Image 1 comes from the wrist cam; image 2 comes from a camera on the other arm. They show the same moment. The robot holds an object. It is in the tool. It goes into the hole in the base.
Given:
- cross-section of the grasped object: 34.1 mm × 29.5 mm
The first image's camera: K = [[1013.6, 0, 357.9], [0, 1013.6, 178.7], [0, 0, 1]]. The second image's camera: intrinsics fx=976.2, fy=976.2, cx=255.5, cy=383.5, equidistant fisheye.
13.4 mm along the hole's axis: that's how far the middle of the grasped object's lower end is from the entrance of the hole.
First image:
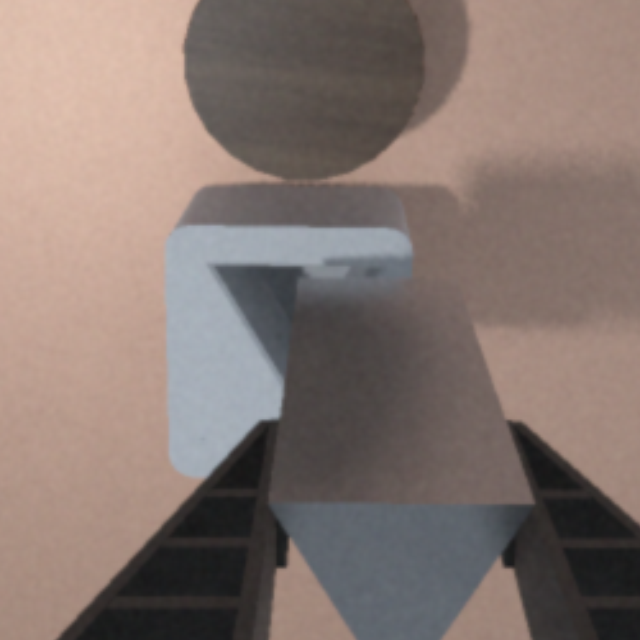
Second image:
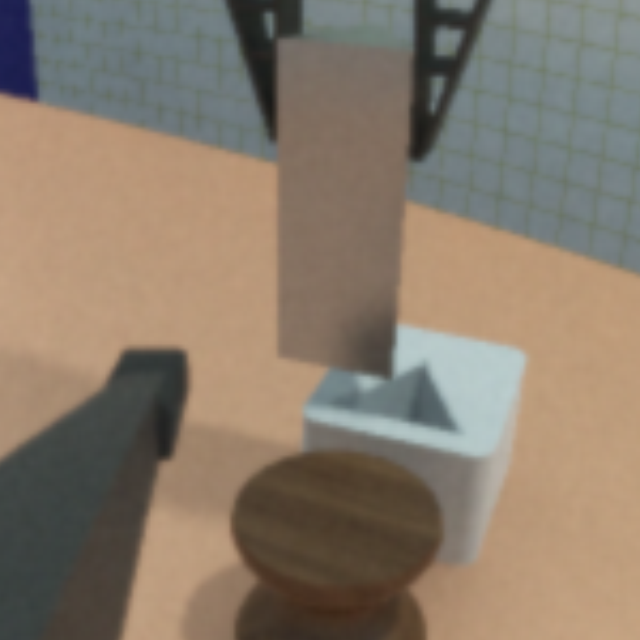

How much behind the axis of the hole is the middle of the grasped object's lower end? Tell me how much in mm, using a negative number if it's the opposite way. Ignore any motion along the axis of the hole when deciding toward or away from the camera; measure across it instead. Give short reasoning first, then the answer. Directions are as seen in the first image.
The first image: tip at (377, 321), hole at (297, 313)
The second image: tip at (345, 352), hole at (405, 397)
Let g be the gap along the axis, d the offset away from the first image's camera, and s the offset to the right in the first image
s ≈ 17.8 mm
In the first image it looks -0.5 mm out along the axis: 0.35 g + 0.93 d - 0.1 s = -0.5
In the second image it looks 11.6 mm out along the axis: 0.84 g + 0.53 d + 0.12 s = 11.6
Solving: g = 13.6 mm, d = -3.8 mm
So: -3.8
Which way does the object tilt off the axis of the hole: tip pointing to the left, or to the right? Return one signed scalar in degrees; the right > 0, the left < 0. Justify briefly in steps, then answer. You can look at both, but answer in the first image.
Tip at (377, 321)
50 mm back along its center line: (386, 426)
If it were straight, that would be at (386, 426)
The difference has a component of 0.0 px to the right
At about 5.9 px/mm, that's 0.0 / 5.9 = 0.0 mm
Its back end leans asin(0.0 / 50) = 0° that way
So: 0
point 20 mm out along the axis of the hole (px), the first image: (293, 346)
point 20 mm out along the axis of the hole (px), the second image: (410, 338)
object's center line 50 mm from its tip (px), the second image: (351, 189)
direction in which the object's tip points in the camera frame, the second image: [0.01, 0.84, 0.54]
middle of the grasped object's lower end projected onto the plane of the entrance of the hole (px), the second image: (343, 391)
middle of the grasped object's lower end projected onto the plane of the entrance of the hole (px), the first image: (375, 300)
